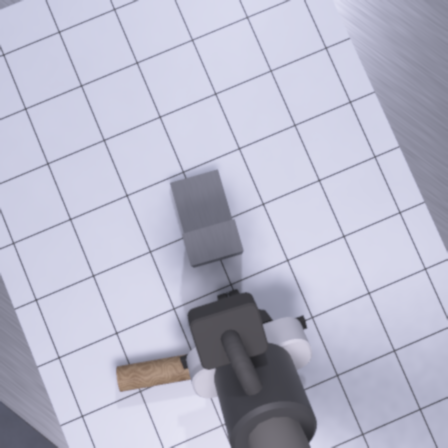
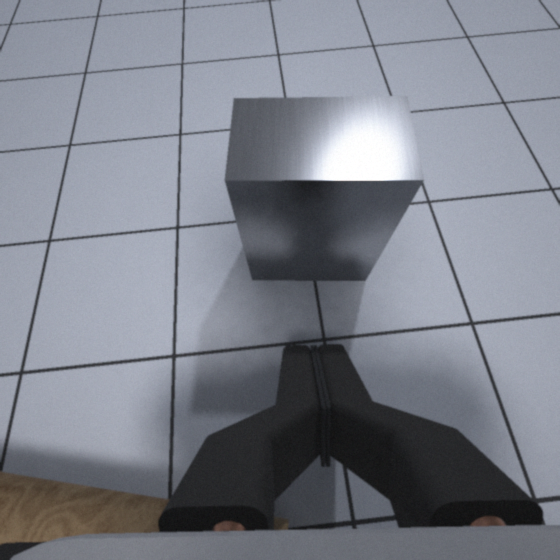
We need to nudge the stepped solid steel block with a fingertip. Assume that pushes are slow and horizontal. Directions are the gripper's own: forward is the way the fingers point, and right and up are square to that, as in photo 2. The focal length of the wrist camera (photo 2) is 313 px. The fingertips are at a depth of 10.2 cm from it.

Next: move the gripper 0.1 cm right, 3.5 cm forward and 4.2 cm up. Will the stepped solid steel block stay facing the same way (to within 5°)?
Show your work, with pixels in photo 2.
The push goes from (313, 368) to (308, 225).
In photo 2, it goes mostly up.
The center of mass is at (311, 195). Projected to the push's height, it's at (309, 216).
The push's line passes through the center of mass.
Pushing up, through the center of mass, slides it with almost no turn.
Answer: Yes.
